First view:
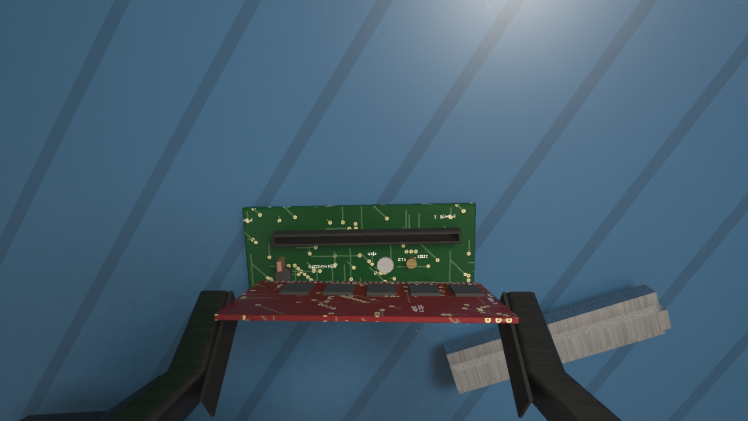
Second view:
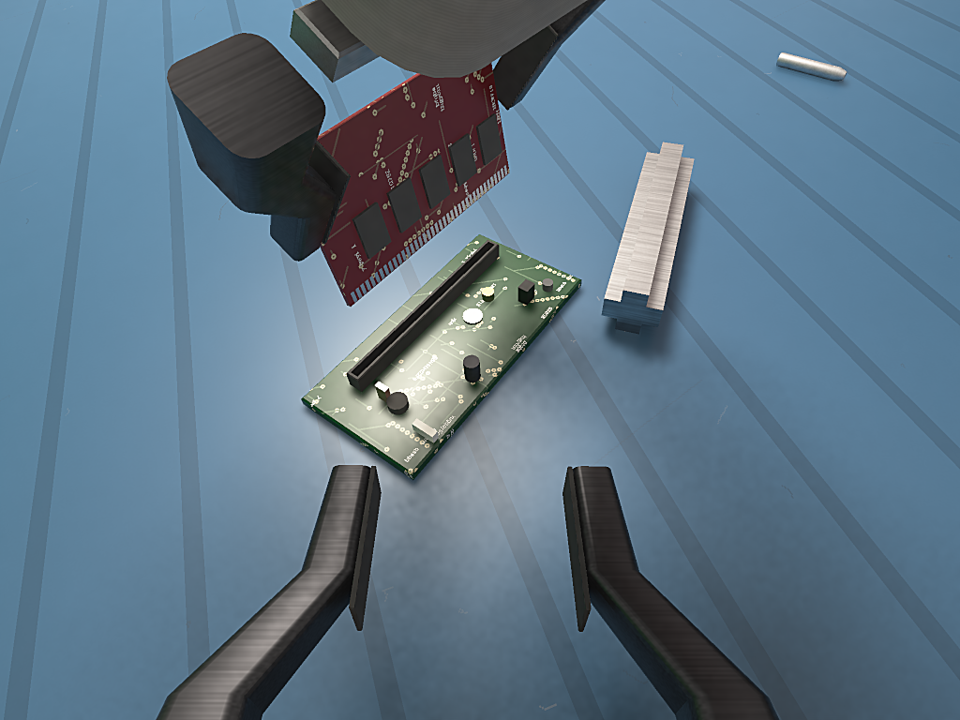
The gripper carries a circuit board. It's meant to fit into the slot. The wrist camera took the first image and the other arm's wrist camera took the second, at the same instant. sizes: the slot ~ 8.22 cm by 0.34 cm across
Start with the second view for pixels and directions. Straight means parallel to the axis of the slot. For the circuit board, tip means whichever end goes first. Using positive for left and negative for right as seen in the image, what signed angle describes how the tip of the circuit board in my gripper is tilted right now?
-7°
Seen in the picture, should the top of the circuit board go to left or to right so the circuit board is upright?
right
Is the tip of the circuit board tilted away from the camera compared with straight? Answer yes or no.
no
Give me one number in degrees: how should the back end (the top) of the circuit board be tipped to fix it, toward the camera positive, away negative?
+7°
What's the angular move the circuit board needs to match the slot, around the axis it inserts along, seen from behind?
2 degrees counterclockwise
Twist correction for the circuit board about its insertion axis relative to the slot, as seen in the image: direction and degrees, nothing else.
counterclockwise 2°
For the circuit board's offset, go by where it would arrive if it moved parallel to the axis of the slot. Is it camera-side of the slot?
Yes.
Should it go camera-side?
No.
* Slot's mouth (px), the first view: (366,239)
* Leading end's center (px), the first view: (369,283)
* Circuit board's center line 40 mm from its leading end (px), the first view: (366,311)
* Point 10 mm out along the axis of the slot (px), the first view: (365,245)
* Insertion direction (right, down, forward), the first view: [0.01, -0.21, 0.98]
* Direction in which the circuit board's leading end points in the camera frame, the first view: [0.01, -0.04, 1.00]
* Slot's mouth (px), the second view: (428,303)
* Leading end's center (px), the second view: (436,233)
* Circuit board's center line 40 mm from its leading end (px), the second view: (402,114)
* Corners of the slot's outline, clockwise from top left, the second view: (350,371), (488,241), (494,244), (357,376)
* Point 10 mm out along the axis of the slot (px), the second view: (425,284)
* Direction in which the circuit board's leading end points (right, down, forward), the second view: [0.19, 0.68, 0.71]
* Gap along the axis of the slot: 35.7 mm
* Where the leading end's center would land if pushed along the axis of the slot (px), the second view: (446,307)
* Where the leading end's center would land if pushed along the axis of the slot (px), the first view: (371,254)
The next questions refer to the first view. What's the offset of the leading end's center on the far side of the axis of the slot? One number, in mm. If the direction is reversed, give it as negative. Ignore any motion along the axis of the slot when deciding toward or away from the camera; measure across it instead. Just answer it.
6.8
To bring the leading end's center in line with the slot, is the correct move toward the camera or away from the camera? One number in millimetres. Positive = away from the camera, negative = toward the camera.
-6.8
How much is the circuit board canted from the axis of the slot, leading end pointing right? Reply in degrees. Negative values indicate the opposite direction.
1
